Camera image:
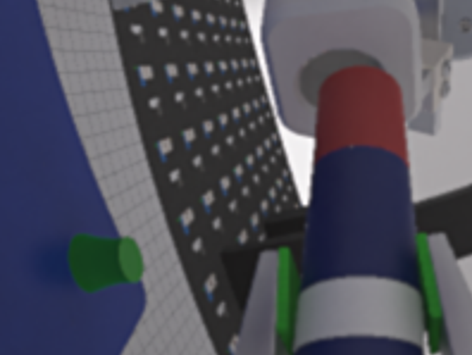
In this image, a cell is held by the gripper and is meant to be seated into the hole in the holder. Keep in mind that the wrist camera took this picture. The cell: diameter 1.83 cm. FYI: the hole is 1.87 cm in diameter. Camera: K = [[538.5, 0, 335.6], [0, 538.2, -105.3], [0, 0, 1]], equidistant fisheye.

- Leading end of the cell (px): (360, 96)
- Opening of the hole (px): (341, 86)
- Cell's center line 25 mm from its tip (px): (360, 184)
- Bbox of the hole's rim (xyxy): [298, 52, 383, 116]
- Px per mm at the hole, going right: 4.5
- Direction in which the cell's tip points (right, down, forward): [0.03, -0.34, 0.94]
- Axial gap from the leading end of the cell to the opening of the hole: 3.5 mm
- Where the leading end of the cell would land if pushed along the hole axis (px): (359, 87)

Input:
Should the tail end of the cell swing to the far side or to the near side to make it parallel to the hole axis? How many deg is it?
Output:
0 degrees

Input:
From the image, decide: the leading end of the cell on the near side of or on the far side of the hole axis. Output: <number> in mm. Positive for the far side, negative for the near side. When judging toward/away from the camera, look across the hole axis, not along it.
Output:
0.7

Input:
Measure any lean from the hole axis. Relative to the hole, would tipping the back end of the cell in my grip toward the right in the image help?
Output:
Yes

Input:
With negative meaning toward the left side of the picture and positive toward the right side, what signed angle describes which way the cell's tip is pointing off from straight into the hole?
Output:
+4°
